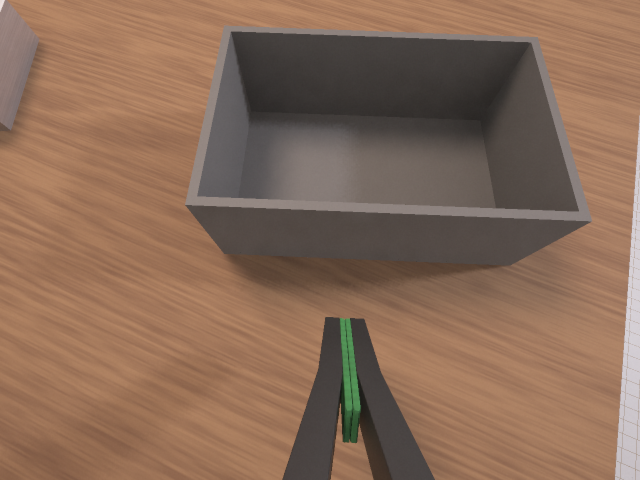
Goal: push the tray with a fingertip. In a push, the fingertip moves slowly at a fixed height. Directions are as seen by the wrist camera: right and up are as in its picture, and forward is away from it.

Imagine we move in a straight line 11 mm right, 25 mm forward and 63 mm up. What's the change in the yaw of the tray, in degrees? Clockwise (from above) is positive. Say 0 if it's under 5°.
0
